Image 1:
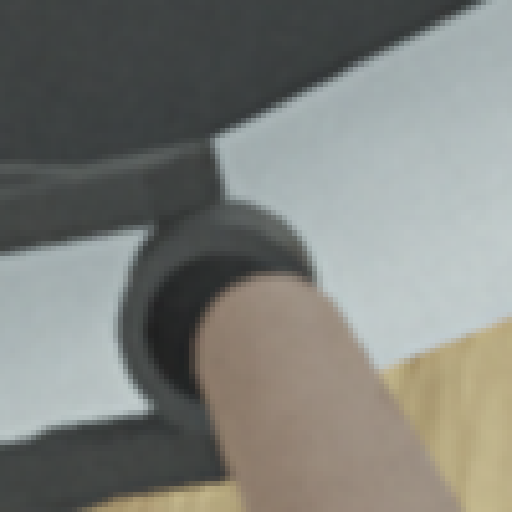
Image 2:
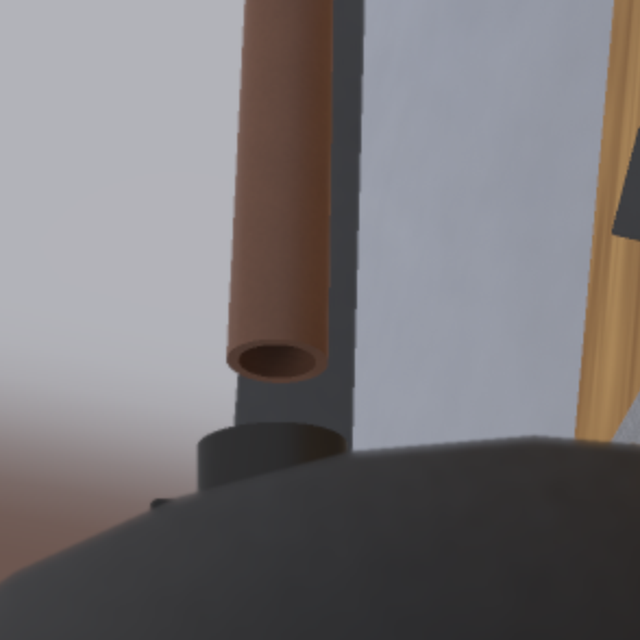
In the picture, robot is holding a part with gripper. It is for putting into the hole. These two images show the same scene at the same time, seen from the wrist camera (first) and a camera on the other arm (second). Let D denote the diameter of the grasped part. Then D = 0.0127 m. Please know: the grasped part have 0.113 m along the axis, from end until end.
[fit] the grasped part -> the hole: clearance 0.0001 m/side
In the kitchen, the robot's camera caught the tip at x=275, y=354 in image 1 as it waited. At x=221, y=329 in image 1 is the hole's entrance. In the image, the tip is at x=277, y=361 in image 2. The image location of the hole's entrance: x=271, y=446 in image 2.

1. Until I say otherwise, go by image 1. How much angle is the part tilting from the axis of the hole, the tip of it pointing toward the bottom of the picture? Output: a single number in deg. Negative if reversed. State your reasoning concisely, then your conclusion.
Tip at x=275, y=354
50 mm back along its center line: x=342, y=499
If it were straight, that would be at x=284, y=465
The difference has a component of 34.6 px toward the bottom of the picture
At about 15.27 px/mm, that's 34.6 / 15.27 = 2.3 mm
Its tail end leans asin(2.3 / 50) = 3° that way, so its tip points toward the top of the picture
Answer: -3

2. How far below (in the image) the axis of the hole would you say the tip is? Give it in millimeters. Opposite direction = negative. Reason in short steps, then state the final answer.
Tip at x=275, y=354, hole at x=221, y=329
Gap along the axis ≈ 12.5 mm
Pushed straight in, it lands at x=273, y=332
Its miss has a component of 2.8 px toward the bottom of the picture
Scale that way ≈ 11.85 px/mm
Offset = 2.8 / 11.85 = 0.2 mm
Answer: 0.2

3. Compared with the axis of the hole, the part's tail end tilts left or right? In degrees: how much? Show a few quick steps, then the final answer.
Tip at x=275, y=354
50 mm back along its center line: x=342, y=499
If it were straight, that would be at x=284, y=465
The difference has a component of 58.2 px right
At about 15.5 px/mm, that's 58.2 / 15.5 = 3.8 mm
Its tail end leans asin(3.8 / 50) = 4° that way, so its tip points left
Answer: 4° right
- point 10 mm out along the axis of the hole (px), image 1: x=220, y=346
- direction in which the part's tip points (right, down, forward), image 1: [-0.08, -0.16, 0.98]
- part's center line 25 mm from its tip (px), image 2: x=282, y=192
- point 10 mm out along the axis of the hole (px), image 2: x=269, y=368
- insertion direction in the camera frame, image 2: [0.00, 0.93, -0.38]
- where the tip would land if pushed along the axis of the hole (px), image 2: x=279, y=457
